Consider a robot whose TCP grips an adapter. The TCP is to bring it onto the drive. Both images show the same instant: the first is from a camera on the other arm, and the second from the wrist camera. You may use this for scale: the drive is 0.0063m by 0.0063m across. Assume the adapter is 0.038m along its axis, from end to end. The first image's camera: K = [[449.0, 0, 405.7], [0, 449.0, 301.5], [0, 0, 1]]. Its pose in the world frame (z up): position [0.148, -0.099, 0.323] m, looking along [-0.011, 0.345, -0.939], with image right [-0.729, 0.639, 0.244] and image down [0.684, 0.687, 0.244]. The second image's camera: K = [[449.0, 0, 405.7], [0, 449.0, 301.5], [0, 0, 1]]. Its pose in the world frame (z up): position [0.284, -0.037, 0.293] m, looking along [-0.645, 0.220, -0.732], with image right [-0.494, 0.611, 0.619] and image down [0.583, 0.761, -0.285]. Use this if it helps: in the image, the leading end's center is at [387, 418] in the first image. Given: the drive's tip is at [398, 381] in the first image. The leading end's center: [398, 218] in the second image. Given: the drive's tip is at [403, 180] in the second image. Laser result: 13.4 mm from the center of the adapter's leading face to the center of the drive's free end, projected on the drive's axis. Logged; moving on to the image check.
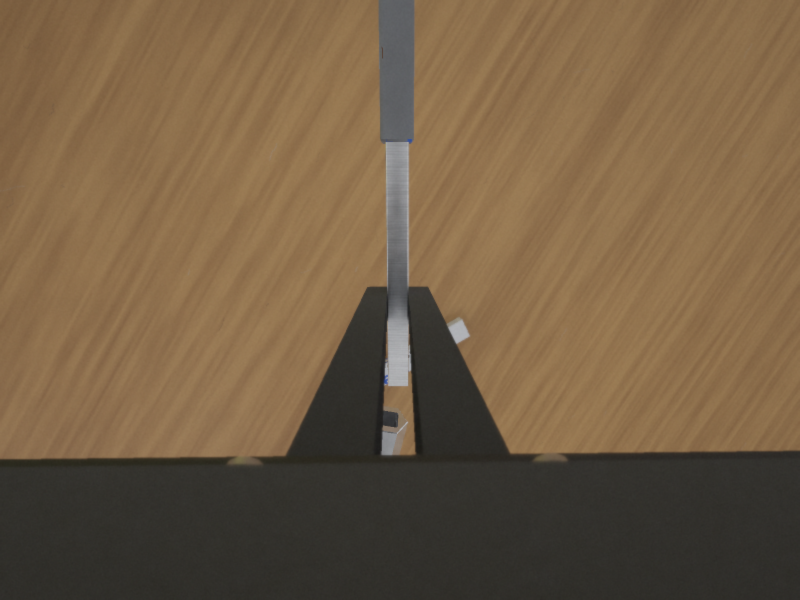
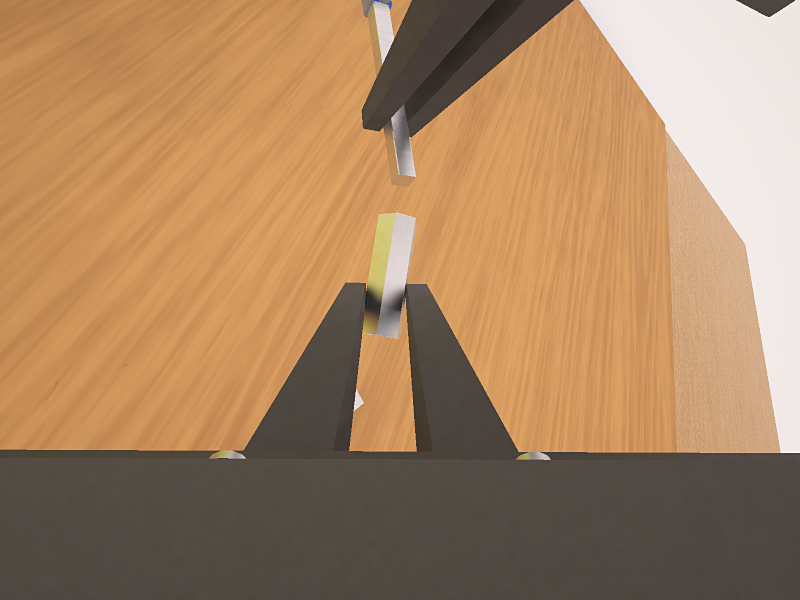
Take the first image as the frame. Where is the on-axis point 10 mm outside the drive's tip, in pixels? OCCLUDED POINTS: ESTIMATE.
[398, 410]
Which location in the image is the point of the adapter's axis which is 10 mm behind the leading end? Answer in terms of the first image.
[382, 440]
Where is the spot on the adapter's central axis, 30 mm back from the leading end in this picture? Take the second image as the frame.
[383, 311]
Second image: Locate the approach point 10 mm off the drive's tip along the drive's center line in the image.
[407, 208]
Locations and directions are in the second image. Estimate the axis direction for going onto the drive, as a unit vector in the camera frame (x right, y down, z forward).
[-0.13, -0.96, 0.26]
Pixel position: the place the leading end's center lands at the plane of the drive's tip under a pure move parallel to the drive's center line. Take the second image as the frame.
[393, 181]
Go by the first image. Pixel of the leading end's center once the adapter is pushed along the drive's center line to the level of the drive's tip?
[387, 380]
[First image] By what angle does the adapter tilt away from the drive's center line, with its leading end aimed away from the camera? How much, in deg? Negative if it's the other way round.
-16
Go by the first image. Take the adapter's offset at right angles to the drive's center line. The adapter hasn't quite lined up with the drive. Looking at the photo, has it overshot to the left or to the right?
It has overshot to the left.
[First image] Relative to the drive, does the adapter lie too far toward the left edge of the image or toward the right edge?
It lies too far toward the left edge.
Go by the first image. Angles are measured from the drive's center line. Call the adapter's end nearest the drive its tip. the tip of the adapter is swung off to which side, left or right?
right
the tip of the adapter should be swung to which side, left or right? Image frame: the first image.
left
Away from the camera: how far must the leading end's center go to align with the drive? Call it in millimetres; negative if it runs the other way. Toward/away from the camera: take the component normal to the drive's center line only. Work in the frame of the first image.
-1.1
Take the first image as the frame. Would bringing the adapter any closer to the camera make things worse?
No
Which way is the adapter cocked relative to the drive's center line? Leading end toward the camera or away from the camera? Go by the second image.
Toward
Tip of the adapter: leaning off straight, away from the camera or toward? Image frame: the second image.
Toward
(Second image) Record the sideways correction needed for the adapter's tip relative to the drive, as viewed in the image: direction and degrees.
Left, 17°
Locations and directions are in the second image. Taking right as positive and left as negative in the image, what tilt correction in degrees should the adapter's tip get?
-17°
